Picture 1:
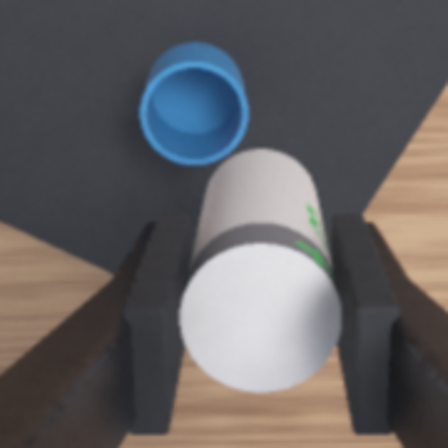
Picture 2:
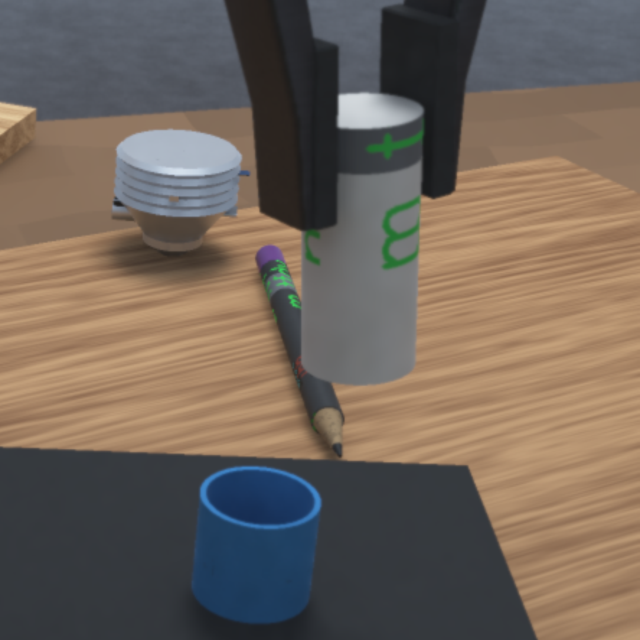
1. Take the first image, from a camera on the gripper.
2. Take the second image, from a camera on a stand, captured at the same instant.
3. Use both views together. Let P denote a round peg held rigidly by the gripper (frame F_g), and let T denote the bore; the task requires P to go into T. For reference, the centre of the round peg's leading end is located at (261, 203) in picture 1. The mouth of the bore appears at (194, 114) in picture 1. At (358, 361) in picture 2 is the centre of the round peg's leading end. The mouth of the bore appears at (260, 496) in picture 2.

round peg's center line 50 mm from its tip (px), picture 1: (261, 295)
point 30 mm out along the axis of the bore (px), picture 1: (193, 149)
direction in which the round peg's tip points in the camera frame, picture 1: [0.00, -0.24, 0.97]
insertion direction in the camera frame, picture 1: [-0.07, -0.32, 0.95]
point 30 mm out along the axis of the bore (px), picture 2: (272, 385)
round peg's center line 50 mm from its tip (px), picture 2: (361, 151)
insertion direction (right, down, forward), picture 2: [-0.04, 0.89, 0.45]
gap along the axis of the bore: 37.8 mm
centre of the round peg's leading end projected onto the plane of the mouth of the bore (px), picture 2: (339, 503)
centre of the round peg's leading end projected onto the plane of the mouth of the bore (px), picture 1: (251, 150)

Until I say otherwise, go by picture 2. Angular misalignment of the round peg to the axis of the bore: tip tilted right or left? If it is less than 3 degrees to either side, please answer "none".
right

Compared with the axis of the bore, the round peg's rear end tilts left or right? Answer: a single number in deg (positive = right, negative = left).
-6

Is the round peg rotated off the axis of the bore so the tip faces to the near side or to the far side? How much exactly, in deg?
near side, 1 degree

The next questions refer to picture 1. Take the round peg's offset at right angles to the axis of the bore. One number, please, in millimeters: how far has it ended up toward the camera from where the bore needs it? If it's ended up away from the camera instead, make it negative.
-11.8 mm

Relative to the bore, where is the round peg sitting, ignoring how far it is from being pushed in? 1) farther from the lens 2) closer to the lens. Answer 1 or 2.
1
